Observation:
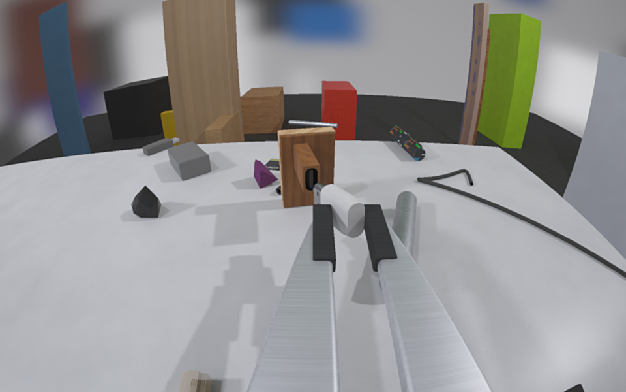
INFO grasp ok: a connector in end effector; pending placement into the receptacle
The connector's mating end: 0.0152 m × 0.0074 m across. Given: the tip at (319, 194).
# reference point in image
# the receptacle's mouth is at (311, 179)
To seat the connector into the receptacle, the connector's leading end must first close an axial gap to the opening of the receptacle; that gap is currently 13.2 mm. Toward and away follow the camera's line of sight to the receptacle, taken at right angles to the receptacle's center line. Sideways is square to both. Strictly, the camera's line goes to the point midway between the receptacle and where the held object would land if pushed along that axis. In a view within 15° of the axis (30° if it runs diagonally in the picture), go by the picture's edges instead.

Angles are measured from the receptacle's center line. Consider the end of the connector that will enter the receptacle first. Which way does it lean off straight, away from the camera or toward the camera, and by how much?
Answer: Away from the camera, 3°

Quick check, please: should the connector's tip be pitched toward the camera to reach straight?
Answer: Yes

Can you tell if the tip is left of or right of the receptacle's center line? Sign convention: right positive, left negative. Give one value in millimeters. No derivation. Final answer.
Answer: 1

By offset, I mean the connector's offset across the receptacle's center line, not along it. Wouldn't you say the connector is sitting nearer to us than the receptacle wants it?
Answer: No

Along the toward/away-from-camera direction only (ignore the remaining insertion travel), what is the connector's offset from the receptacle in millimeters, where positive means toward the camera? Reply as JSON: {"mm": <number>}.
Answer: {"mm": -4}

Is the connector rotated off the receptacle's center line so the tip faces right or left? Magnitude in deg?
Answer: 17 deg left

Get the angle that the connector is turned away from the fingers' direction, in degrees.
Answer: 28

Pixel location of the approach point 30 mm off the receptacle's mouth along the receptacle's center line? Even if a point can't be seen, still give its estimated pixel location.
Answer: (322, 205)

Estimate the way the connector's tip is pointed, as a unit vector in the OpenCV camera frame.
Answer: [-0.43, -0.32, 0.84]

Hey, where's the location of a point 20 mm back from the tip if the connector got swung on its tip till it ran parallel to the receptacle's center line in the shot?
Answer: (327, 213)

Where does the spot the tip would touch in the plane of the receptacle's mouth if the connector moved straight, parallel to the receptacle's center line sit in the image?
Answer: (314, 184)
